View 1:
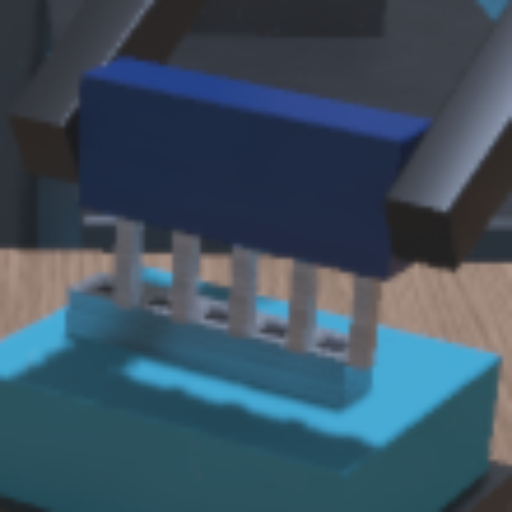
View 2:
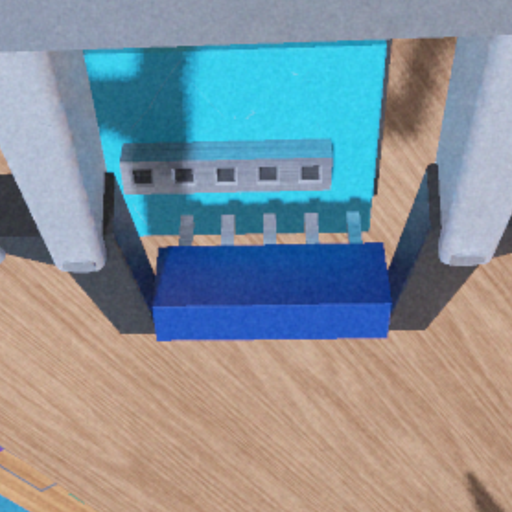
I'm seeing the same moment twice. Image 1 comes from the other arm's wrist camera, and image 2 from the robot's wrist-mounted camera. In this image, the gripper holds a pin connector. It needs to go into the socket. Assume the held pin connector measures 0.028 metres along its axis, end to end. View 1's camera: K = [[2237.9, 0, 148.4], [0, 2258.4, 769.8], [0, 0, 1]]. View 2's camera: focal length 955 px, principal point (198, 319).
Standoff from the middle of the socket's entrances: 2 mm

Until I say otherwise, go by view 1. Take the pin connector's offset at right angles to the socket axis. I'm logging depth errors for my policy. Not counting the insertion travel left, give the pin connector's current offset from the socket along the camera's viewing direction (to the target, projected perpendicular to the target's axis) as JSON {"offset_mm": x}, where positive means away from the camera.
{"offset_mm": -12}

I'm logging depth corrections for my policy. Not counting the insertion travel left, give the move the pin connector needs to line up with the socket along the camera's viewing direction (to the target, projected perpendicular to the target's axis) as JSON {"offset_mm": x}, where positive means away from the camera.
{"offset_mm": 12}
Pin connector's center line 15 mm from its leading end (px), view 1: (248, 209)
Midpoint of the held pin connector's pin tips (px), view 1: (240, 333)

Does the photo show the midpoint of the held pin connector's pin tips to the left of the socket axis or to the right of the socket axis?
Right

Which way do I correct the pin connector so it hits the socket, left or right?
left
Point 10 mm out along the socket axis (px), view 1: (222, 235)
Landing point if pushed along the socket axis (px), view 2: (269, 211)
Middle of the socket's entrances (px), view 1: (218, 314)
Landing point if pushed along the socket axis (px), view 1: (239, 351)
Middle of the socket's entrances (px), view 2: (225, 176)

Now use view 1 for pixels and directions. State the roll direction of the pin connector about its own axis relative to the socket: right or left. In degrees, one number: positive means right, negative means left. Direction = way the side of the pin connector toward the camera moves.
0
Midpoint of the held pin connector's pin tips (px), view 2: (269, 218)
